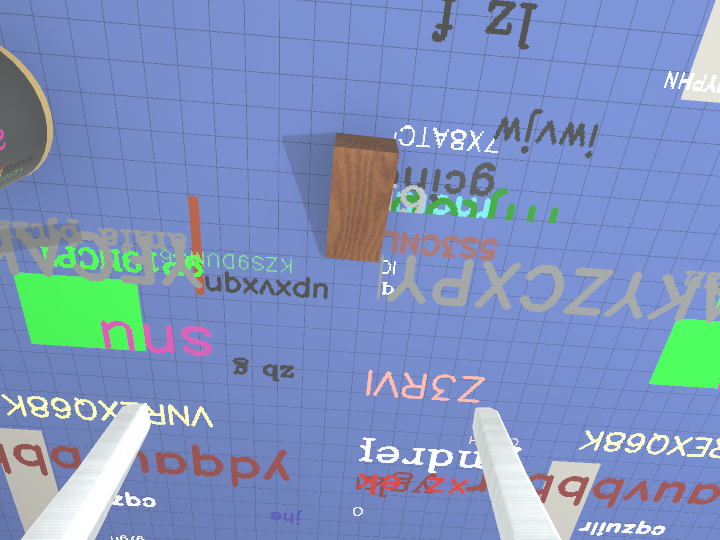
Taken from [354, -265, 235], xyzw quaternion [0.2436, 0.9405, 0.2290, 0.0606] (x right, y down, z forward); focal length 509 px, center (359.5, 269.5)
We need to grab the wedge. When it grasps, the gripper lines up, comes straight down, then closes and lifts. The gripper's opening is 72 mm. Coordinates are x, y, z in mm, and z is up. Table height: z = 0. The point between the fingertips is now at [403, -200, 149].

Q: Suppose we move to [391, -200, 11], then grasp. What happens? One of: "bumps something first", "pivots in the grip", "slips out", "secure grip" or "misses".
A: secure grip

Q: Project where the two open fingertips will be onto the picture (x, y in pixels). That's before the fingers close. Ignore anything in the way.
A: [281, 189] and [438, 191]

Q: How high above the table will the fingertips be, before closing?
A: 11 mm

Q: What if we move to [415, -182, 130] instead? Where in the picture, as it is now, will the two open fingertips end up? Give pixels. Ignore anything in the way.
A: [185, 422] and [447, 425]

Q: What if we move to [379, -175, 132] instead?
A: [308, 395] and [584, 399]

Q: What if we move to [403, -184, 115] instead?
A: [227, 367] and [472, 370]

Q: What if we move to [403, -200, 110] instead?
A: [199, 318] and [447, 321]

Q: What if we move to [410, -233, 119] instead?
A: [86, 251] and [372, 255]
